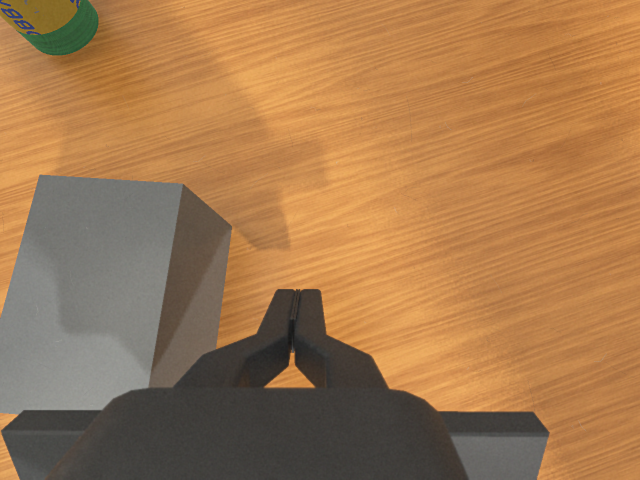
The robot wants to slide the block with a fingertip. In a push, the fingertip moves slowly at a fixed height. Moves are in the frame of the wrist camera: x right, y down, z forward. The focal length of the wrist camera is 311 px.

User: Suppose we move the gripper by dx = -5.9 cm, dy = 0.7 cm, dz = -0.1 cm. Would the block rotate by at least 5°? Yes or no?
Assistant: Yes
